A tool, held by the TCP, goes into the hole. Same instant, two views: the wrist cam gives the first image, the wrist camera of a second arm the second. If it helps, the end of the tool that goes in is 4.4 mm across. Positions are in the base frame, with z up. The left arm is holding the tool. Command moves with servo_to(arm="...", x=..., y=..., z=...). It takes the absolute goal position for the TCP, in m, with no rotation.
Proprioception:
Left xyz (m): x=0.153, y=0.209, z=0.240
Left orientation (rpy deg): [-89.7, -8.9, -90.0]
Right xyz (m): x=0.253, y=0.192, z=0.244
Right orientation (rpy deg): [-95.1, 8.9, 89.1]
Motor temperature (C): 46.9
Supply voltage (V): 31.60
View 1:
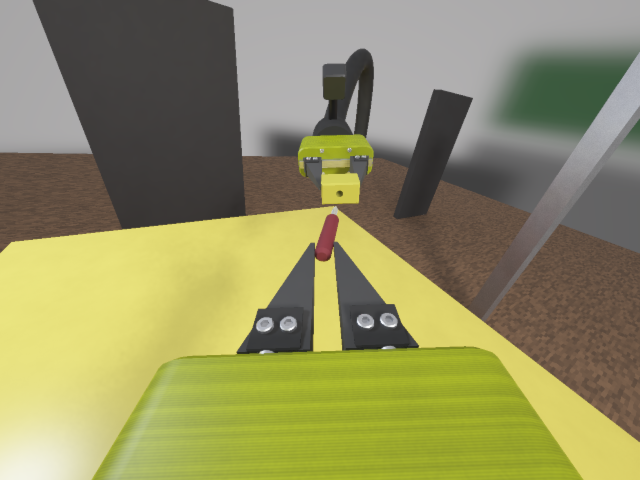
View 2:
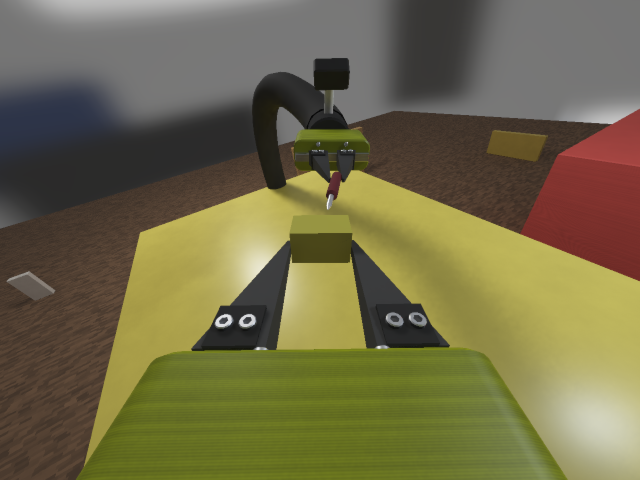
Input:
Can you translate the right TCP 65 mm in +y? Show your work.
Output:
Now at x=0.253, y=0.192, z=0.244
Move by x=0.000, y=0.065, z=0.000
x: 0.253 + 0.000 = 0.253
y: 0.192 + 0.065 = 0.257
z: 0.244 + 0.000 = 0.244
Answer: servo_to(arm="right", x=0.253, y=0.257, z=0.244)
